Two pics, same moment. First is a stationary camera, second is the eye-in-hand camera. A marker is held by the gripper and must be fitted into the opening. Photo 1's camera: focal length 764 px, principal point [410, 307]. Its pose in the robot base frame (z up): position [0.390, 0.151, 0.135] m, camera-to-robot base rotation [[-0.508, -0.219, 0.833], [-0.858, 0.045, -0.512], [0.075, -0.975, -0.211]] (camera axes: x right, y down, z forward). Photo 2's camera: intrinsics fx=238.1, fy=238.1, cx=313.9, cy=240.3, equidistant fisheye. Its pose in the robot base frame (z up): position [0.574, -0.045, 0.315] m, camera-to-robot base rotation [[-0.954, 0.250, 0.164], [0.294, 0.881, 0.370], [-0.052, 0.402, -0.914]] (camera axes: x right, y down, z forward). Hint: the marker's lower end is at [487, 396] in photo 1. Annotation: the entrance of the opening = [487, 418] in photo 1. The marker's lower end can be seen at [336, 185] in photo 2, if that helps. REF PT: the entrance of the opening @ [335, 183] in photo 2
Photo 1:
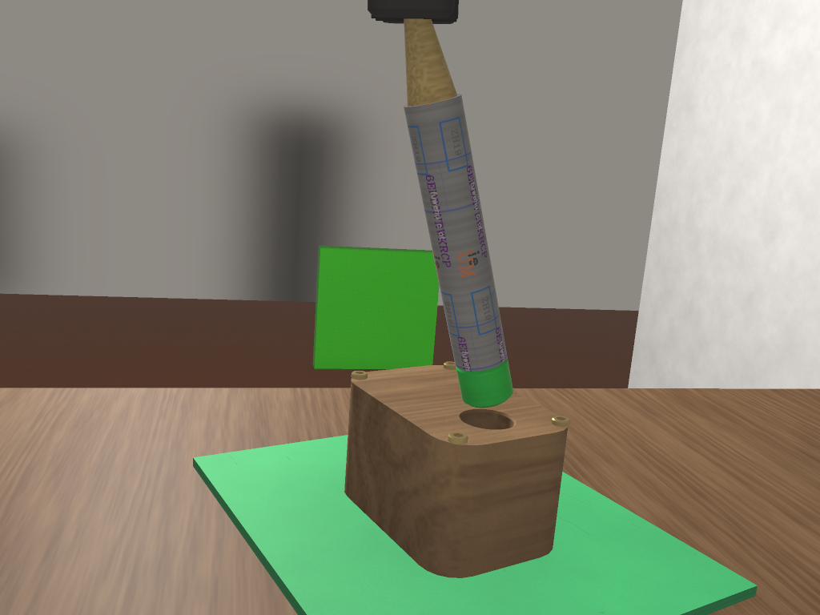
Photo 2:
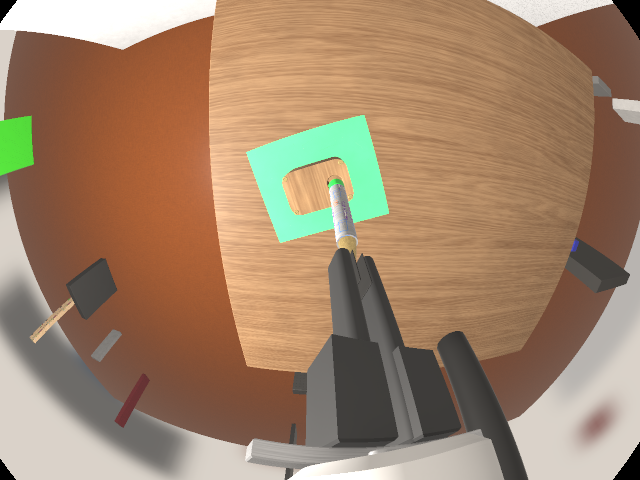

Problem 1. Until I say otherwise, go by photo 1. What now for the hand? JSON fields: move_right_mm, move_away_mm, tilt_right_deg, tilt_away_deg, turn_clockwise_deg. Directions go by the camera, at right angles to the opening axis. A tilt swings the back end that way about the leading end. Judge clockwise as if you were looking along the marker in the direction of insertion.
{"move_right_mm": 0.6, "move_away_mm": 1.0, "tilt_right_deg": 15, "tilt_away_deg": 10, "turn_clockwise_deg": 0}
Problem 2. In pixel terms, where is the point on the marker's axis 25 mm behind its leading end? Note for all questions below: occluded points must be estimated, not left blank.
[474, 326]
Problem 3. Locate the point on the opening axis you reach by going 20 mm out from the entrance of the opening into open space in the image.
[493, 360]
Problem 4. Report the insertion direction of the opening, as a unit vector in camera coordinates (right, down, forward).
[-0.07, 0.97, 0.21]
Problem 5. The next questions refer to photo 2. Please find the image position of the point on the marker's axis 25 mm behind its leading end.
[338, 196]
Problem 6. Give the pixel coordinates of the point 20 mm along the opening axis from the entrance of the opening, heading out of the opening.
[335, 186]
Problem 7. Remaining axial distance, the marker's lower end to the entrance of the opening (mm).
8.0 mm
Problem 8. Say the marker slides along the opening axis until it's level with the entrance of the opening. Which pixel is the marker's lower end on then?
[335, 183]
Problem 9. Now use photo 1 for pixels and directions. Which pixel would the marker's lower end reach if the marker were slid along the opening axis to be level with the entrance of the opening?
[485, 419]
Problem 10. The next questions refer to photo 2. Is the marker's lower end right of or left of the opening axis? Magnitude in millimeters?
0.7 mm right
